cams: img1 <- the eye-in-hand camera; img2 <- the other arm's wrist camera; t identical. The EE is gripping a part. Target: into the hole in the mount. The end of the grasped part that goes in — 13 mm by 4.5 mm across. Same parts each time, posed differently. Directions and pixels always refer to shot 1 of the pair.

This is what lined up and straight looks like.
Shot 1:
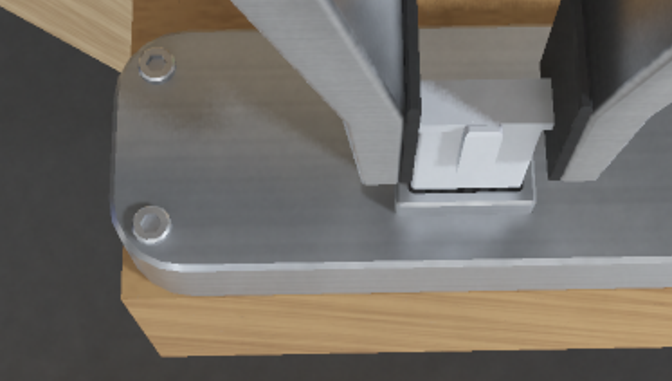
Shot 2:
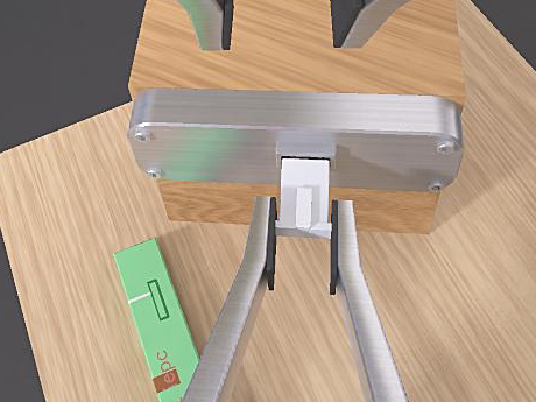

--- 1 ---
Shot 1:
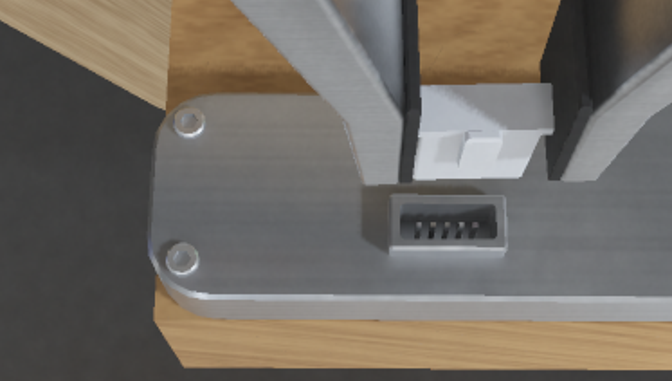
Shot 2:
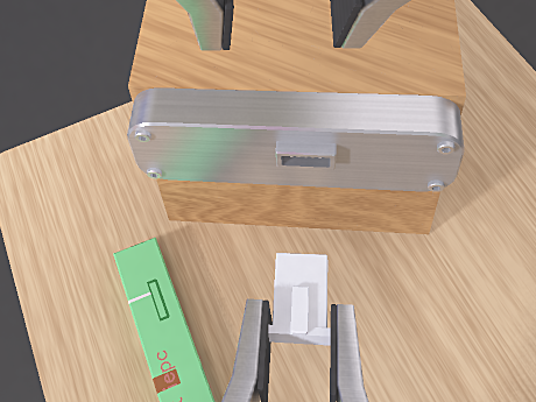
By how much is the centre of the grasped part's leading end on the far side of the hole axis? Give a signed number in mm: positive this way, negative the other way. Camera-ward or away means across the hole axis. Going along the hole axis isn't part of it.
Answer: -1
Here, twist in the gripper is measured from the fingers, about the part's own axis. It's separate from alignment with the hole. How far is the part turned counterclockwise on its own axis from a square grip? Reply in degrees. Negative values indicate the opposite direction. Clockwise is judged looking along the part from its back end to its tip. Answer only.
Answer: 0.0
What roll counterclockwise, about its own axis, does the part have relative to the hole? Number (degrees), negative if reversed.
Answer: +1.4
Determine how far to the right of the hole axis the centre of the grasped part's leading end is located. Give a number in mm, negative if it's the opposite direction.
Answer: 0
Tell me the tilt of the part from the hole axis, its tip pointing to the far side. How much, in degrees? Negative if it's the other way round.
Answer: +5.0
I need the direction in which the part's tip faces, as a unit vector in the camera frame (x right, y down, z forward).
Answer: [0.00, 0.24, 0.97]

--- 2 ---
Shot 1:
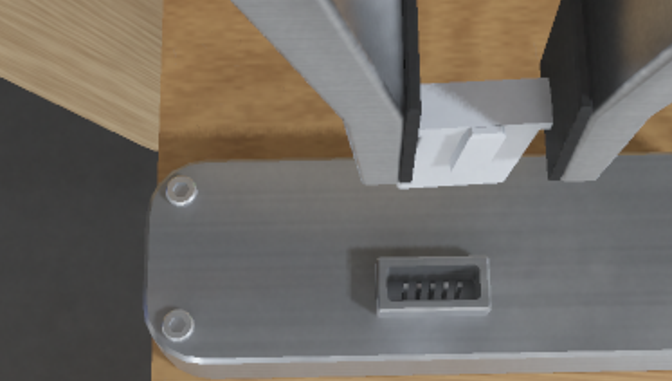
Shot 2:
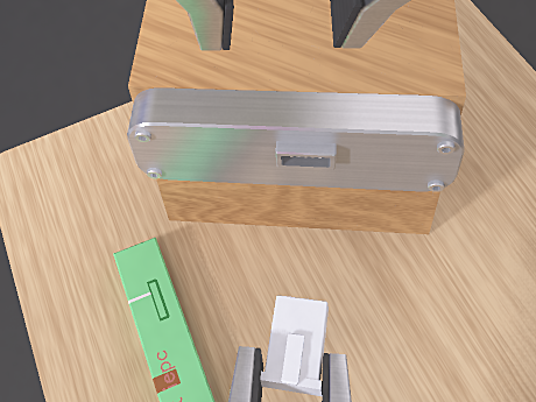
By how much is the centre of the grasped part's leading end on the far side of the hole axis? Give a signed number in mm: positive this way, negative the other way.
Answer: +4
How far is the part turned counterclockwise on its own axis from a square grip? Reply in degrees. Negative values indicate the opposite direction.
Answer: +4.3
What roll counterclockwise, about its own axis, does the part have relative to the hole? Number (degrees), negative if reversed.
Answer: +4.4
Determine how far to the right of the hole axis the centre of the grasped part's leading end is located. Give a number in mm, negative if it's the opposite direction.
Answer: -1
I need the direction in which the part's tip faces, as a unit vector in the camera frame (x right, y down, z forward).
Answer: [-0.10, 0.30, 0.95]
